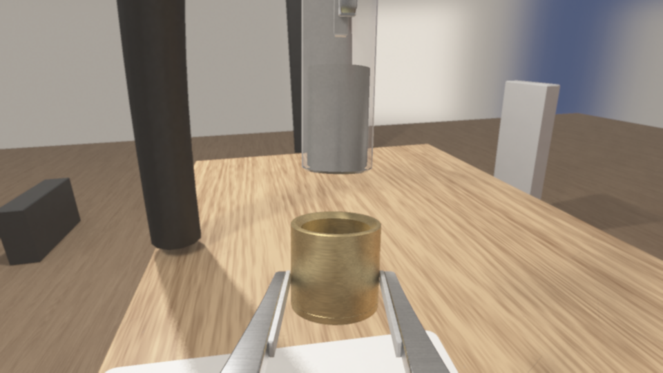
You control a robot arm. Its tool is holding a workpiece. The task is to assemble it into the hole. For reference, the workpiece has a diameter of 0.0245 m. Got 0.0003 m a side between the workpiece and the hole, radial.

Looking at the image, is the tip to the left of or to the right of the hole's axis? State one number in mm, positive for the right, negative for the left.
0
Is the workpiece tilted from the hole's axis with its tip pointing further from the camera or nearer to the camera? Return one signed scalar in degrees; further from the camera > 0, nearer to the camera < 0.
0
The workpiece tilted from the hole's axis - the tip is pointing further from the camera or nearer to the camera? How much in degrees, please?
0 deg
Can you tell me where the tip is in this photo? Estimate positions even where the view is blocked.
[337, 169]
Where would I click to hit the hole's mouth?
[336, 221]
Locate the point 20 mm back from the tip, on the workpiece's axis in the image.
[338, 111]
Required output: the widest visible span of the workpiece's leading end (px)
63
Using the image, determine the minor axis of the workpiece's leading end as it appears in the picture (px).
8
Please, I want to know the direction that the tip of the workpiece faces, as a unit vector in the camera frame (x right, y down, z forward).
[-0.02, 0.98, 0.18]
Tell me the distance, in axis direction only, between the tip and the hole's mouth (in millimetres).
19
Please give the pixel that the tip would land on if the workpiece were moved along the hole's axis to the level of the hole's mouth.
[336, 221]
